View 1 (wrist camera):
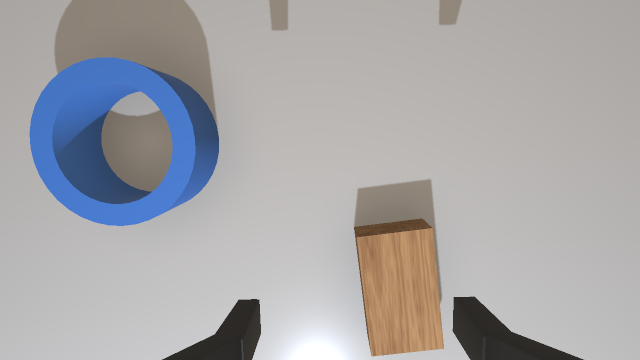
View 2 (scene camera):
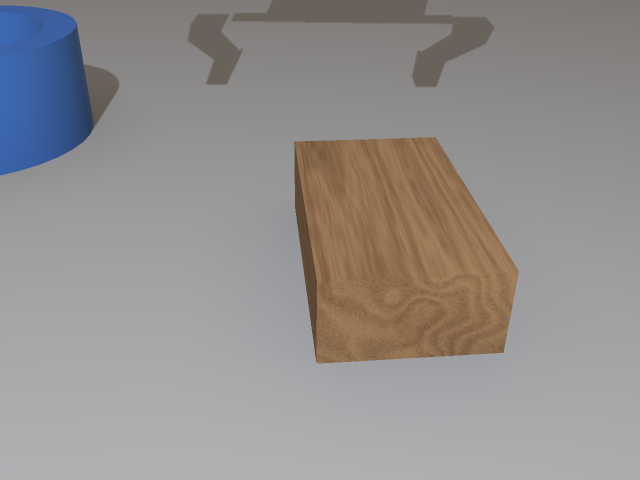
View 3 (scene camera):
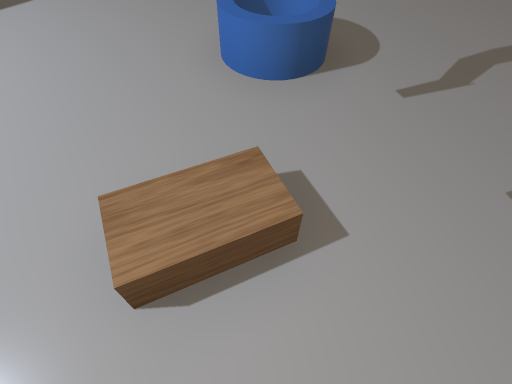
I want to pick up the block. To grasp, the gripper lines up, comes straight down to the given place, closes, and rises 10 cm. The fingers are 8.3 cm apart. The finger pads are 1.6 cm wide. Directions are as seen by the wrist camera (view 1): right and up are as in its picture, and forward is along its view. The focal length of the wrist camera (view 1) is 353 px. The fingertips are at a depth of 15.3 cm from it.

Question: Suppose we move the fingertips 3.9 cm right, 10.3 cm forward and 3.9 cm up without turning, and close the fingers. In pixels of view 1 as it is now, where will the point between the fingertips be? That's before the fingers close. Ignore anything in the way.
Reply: (395, 207)

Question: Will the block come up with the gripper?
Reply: No
